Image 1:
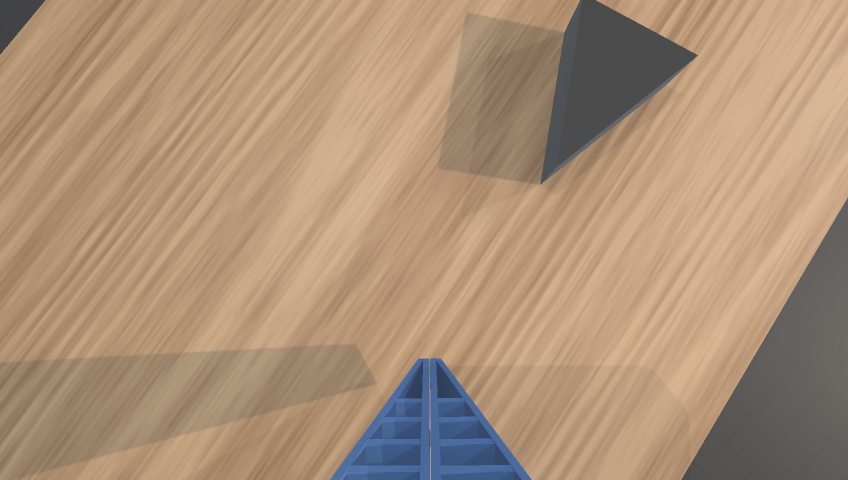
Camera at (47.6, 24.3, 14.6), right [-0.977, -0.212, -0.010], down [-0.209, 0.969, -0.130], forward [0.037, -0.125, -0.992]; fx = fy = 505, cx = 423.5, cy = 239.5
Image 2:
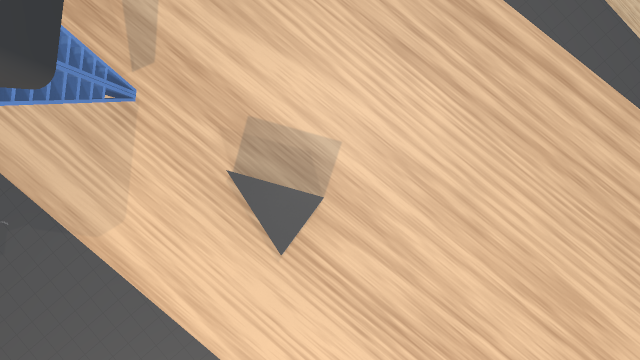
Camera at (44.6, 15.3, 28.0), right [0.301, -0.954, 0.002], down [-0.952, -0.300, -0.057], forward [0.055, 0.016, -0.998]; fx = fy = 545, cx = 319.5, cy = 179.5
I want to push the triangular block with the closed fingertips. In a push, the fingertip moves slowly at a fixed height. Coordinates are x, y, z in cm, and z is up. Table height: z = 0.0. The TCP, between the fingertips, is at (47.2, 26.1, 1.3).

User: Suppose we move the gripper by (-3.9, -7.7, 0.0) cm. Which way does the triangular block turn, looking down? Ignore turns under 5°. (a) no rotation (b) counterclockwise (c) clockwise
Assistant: a

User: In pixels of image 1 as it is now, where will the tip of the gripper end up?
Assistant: (630, 124)
